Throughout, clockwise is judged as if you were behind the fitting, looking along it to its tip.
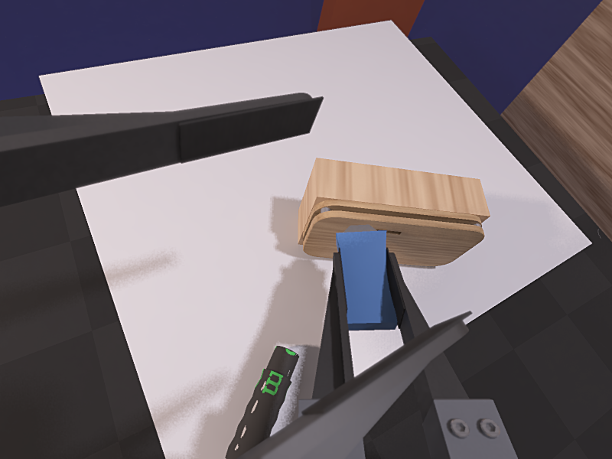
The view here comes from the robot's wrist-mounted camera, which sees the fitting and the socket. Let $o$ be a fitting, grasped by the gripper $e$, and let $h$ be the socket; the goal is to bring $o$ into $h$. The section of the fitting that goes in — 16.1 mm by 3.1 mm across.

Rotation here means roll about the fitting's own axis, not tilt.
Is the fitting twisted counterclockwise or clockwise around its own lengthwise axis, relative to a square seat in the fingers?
Counterclockwise
